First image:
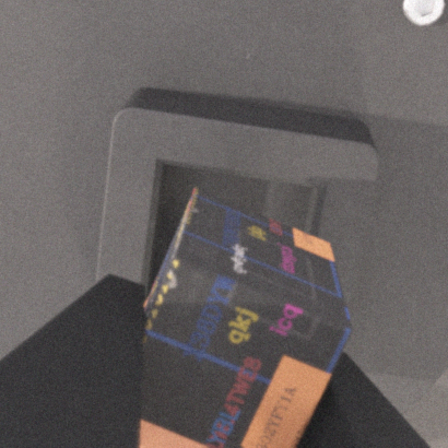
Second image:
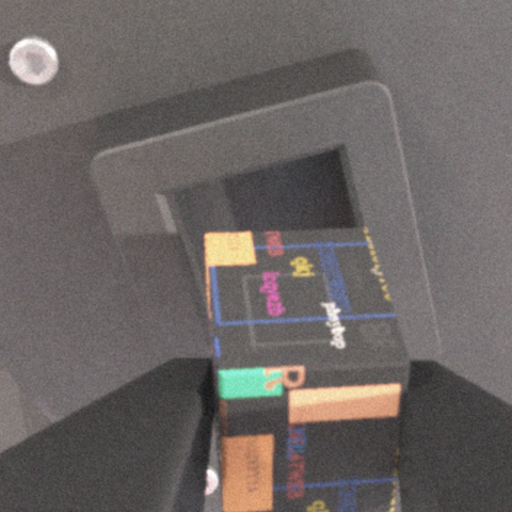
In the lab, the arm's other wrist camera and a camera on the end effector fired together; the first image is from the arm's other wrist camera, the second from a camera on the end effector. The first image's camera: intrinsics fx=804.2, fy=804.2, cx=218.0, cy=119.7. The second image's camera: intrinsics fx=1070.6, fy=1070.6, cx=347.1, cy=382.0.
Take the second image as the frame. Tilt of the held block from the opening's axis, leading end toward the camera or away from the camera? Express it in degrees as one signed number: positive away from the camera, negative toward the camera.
-5
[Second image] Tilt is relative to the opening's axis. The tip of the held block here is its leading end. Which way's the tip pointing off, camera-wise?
Toward the camera.
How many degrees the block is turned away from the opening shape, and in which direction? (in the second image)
14° clockwise
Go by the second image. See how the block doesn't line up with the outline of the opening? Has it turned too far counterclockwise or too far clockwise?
clockwise
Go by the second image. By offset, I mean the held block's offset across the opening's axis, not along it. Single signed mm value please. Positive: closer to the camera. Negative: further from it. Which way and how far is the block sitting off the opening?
-1
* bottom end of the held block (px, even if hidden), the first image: (226, 294)
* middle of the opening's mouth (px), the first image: (226, 267)
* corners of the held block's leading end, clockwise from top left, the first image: (197, 190), (325, 243), (254, 394), (131, 344)
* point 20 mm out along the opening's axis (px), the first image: (217, 336)
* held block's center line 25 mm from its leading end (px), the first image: (218, 386)
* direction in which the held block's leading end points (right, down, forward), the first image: [0.05, -0.18, 0.98]
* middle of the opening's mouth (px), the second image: (279, 270)
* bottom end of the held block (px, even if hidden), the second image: (285, 314)
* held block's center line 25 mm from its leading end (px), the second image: (309, 443)
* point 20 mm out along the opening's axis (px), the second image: (295, 348)
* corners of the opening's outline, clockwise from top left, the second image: (164, 198), (339, 151), (382, 334), (226, 376)
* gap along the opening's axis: 10 mm
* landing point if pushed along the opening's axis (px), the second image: (277, 276)
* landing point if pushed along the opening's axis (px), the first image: (230, 262)
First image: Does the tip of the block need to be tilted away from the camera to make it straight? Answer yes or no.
no
